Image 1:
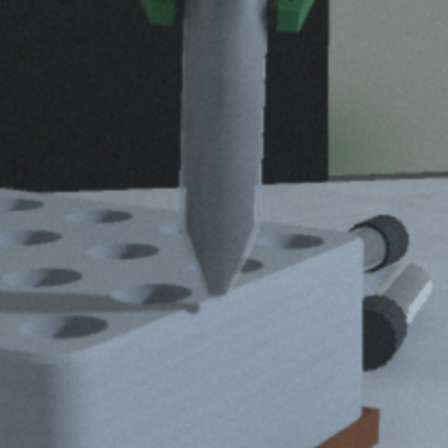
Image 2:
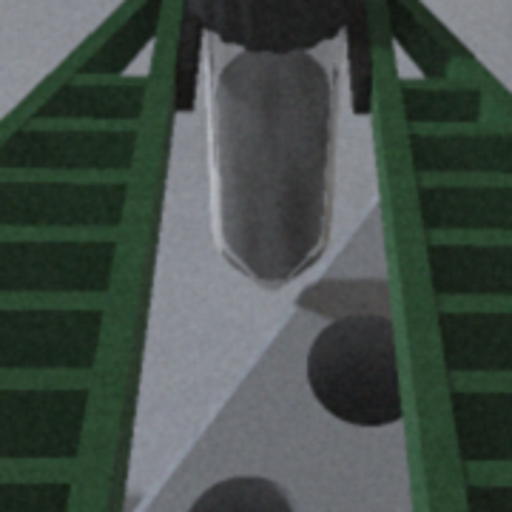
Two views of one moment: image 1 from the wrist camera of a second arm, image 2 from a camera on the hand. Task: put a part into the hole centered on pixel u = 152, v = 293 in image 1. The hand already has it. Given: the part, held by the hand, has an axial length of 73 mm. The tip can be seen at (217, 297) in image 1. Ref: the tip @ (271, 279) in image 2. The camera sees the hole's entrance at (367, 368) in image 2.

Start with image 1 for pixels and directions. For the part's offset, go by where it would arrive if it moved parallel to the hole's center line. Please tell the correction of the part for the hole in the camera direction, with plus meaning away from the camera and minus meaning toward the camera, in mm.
+10.9 mm
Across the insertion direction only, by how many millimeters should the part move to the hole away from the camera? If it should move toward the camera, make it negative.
+10.9 mm
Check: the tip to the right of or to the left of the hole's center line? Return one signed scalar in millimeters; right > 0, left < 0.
11.7
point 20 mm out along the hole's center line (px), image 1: (150, 190)
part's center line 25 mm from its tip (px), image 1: (221, 164)
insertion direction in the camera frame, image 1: [-0.05, 0.98, 0.21]
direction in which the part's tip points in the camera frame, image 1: [-0.08, 0.98, 0.20]
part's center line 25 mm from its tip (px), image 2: (272, 169)
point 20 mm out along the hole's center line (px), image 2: (382, 288)
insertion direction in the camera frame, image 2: [-0.06, 0.65, 0.76]
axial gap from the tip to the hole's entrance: 1.8 mm
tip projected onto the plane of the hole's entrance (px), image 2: (270, 286)
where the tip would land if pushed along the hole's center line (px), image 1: (217, 307)
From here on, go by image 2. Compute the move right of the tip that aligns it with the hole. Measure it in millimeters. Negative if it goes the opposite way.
13.2
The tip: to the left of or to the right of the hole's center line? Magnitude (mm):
13.2 mm left
